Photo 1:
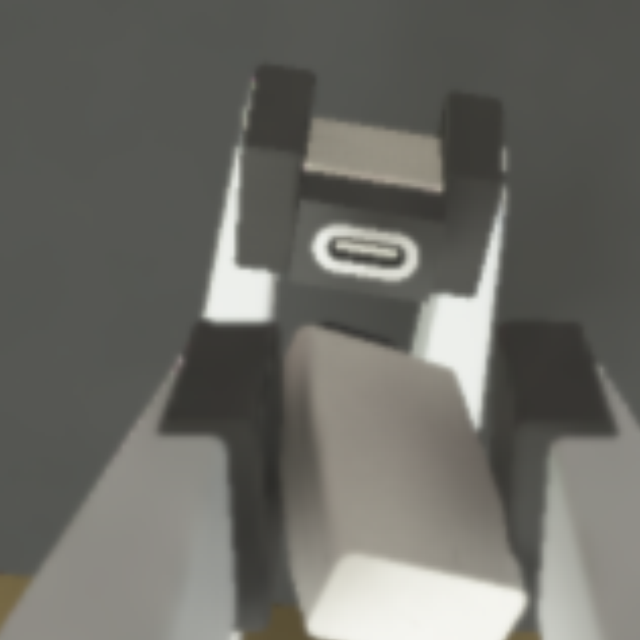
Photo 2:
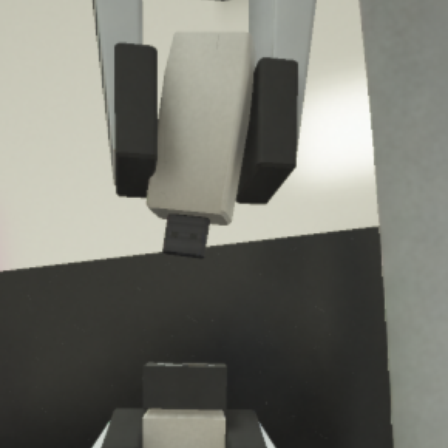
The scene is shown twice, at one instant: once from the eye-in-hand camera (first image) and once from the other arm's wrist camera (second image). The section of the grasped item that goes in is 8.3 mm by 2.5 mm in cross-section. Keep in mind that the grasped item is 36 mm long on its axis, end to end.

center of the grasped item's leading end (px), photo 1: [354, 340]
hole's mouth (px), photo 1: [366, 252]
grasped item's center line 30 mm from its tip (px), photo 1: [404, 557]
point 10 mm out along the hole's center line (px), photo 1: [364, 298]
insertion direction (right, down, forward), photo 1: [-0.01, -0.54, 0.84]
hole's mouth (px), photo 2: [185, 364]
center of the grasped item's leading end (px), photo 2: [182, 255]
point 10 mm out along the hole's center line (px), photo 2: [186, 311]
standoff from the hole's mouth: 20.4 mm
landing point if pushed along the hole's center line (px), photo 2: [181, 364]
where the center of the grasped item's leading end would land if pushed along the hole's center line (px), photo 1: [359, 241]

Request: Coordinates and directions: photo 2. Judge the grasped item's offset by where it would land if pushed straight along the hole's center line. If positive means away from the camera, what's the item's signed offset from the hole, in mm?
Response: +1.2 mm

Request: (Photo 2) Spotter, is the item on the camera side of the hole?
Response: No

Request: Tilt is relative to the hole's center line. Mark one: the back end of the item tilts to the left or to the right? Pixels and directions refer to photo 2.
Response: right

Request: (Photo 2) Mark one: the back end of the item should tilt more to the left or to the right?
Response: left

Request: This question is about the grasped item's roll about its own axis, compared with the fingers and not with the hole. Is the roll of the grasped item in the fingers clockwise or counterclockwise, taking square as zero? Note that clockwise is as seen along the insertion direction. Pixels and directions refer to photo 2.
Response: clockwise

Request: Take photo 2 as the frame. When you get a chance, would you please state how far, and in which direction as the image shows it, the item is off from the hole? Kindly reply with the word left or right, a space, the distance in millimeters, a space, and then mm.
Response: left 0.9 mm

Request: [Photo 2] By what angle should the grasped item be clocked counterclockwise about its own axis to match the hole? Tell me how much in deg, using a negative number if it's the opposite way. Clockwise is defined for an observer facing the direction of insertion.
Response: +14

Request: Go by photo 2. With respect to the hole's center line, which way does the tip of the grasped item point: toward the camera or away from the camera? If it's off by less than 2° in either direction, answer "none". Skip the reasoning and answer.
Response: none

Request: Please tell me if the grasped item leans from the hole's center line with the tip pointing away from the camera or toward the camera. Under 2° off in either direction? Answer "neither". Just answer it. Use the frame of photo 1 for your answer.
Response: neither
